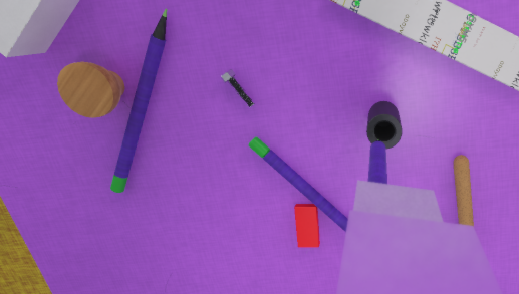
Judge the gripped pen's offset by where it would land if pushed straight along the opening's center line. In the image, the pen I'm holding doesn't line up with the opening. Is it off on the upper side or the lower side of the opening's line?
lower

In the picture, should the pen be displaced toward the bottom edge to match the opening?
No

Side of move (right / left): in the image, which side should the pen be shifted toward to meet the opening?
Right

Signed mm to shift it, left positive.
-3.4 mm
